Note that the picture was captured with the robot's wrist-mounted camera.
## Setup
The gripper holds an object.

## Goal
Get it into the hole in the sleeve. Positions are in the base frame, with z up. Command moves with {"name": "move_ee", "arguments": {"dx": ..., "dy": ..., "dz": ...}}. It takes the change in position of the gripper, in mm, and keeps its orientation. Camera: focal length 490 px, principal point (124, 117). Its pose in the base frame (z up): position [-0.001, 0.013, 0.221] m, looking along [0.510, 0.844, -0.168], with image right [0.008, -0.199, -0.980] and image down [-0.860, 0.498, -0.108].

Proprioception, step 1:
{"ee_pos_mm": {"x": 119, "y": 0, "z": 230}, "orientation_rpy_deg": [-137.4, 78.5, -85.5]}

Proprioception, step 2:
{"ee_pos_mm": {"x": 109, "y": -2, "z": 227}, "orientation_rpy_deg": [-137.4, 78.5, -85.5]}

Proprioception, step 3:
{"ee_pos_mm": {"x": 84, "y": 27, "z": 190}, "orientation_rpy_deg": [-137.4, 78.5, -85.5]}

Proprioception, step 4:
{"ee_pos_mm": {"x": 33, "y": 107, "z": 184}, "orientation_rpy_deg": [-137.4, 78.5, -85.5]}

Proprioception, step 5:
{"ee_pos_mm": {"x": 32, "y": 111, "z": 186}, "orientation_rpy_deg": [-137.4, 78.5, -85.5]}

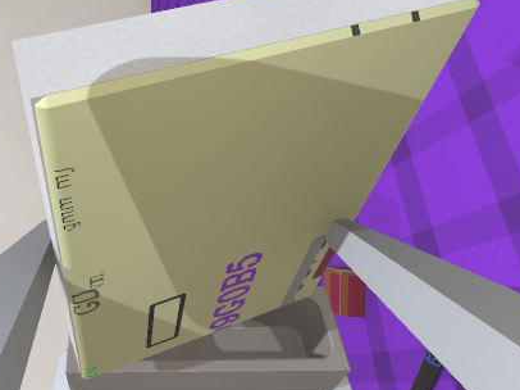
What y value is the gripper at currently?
111 mm

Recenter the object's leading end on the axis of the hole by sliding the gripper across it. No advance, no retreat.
{"name": "move_ee", "arguments": {"dx": 1, "dy": -1, "dz": -3}}

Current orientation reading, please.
[-137.4, 78.5, -85.5]

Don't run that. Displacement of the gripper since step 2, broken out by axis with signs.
{"x": -77, "y": 113, "z": -41}
